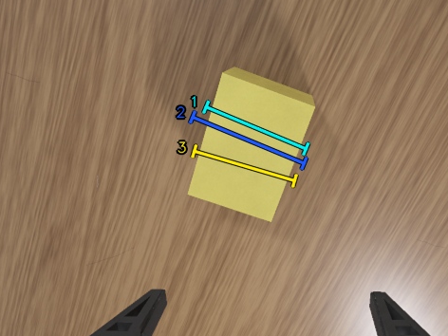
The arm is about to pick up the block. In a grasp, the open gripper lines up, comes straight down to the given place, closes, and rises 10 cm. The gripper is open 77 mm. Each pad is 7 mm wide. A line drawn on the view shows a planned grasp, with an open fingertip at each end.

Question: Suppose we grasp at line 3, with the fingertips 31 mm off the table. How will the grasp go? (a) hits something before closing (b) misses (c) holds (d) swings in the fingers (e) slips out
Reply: c
